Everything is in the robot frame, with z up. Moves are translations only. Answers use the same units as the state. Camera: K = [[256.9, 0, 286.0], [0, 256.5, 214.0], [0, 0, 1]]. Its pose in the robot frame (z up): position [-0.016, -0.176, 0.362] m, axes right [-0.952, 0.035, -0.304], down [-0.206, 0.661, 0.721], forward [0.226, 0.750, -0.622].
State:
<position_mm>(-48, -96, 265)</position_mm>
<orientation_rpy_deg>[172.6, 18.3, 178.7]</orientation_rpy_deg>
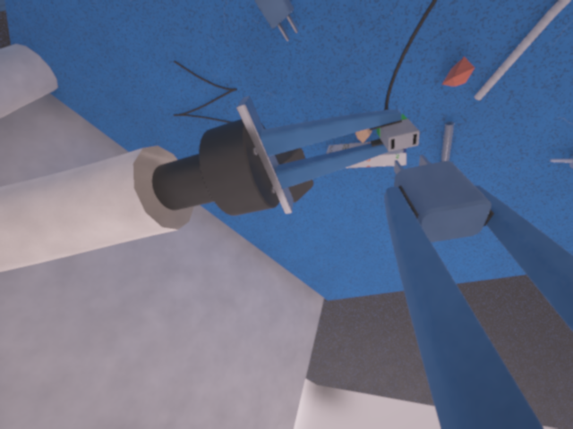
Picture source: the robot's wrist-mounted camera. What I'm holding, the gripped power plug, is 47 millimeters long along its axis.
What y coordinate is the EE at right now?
-96
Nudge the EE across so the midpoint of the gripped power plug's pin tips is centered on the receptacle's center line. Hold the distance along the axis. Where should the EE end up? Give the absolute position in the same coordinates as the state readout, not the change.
(-55, -95, 263)
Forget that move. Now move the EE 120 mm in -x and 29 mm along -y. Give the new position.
(-168, -125, 265)
